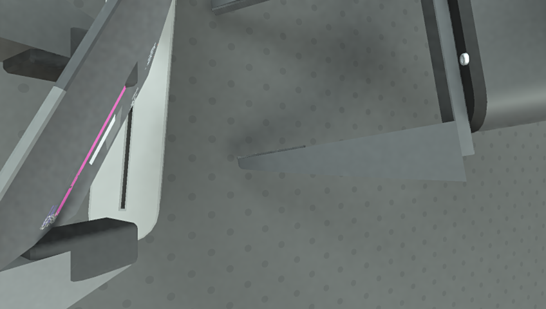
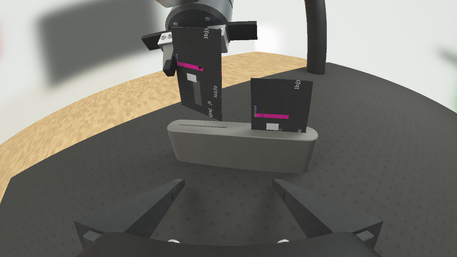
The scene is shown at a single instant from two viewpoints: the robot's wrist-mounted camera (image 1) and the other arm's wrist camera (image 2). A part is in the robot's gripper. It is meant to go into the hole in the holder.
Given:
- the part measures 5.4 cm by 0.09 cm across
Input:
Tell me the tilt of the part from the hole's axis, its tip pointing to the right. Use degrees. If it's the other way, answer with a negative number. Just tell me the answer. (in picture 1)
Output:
-9.1

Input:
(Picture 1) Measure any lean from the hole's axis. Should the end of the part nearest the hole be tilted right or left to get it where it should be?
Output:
right

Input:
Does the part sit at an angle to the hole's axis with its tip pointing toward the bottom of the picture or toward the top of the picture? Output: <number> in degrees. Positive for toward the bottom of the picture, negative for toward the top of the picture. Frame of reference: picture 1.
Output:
6.2

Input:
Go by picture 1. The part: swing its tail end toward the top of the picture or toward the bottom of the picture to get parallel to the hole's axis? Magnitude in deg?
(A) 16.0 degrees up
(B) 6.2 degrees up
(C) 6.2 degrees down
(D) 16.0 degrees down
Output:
C

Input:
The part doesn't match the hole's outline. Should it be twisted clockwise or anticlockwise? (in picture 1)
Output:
anticlockwise

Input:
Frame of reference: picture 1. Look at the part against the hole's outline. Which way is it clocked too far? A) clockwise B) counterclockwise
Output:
A

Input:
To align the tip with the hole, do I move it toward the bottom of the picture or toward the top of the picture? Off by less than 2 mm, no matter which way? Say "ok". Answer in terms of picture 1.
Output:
ok

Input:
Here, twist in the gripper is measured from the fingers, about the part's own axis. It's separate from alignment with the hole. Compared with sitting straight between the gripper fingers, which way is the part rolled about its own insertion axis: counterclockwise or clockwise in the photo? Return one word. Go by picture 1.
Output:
clockwise

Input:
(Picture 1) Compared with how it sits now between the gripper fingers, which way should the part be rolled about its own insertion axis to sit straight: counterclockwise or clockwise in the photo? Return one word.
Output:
counterclockwise

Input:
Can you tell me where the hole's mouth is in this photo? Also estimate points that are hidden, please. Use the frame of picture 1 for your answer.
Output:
(127, 141)

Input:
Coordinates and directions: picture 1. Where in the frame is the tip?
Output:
(113, 139)

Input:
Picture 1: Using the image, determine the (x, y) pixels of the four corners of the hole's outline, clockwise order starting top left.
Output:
(131, 75), (135, 76), (124, 207), (120, 207)

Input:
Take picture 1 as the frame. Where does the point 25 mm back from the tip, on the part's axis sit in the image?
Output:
(113, 125)

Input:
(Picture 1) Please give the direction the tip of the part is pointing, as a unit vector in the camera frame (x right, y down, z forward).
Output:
[-0.49, 0.10, 0.87]

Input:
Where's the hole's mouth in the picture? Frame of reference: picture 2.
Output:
(201, 125)

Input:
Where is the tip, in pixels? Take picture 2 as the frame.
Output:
(200, 112)

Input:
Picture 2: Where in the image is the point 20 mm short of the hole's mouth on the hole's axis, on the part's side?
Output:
(198, 108)

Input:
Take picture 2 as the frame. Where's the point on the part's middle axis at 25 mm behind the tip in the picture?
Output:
(198, 91)

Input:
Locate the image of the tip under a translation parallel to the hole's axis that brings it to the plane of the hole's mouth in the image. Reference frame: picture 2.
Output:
(202, 124)

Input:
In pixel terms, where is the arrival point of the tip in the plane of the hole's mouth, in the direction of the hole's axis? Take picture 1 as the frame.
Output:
(119, 140)

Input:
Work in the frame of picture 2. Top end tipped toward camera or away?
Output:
toward

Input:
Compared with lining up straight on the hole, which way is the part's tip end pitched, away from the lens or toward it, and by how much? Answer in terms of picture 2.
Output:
Away from the lens, 10.8°
